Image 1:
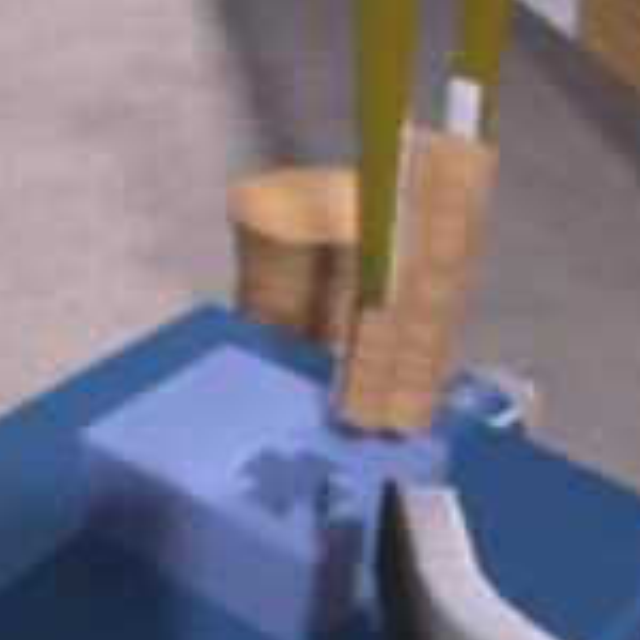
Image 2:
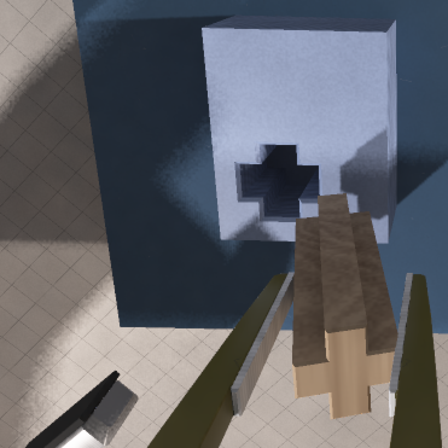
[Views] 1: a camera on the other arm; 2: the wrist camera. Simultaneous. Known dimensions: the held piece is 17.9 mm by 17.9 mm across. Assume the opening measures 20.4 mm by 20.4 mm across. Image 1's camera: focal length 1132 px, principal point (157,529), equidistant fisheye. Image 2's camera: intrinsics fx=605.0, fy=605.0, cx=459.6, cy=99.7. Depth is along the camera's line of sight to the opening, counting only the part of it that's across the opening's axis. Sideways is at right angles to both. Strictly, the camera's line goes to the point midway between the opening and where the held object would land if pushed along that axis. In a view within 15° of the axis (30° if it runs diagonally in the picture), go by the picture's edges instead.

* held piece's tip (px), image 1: (379,416)
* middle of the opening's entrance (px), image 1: (293,475)
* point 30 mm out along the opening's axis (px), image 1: (300,333)
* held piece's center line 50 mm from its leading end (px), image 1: (439,153)
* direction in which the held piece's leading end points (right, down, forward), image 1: [-0.14, 0.86, 0.49]
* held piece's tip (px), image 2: (333,226)
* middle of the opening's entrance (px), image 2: (279,182)
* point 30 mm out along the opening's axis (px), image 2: (238,239)
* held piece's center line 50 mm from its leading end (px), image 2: (347,361)
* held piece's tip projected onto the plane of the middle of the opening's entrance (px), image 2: (340,211)
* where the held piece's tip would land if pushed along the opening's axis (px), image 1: (375,454)
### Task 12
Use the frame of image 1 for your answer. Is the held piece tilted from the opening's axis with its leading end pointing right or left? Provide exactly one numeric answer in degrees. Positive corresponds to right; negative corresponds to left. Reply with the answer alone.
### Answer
-8
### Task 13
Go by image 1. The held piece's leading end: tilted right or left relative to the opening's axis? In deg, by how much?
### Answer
left, 8°
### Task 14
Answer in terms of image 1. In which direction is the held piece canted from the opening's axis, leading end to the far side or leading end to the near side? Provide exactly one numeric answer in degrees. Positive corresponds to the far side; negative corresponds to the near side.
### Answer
-12
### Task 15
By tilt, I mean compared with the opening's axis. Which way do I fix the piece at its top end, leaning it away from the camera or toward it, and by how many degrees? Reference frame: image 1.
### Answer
Toward the camera, 12°
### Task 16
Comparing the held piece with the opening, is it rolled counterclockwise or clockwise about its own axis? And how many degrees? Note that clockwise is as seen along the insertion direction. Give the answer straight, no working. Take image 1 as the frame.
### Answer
counterclockwise, 1°
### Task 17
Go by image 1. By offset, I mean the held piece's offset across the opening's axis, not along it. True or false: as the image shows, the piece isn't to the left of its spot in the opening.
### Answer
True
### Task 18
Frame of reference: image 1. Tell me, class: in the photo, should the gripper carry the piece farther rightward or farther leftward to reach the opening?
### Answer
It should carry it farther leftward.
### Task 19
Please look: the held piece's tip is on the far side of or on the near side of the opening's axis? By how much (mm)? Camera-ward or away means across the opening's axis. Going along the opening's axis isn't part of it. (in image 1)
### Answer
far side, 8.9 mm
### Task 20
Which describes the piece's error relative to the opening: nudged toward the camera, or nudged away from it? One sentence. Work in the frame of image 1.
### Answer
It's nudged away from the camera.
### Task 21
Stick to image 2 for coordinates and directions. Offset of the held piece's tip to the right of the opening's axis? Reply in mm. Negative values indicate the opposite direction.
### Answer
17.4
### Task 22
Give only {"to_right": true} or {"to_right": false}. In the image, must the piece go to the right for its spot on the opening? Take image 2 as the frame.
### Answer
{"to_right": false}
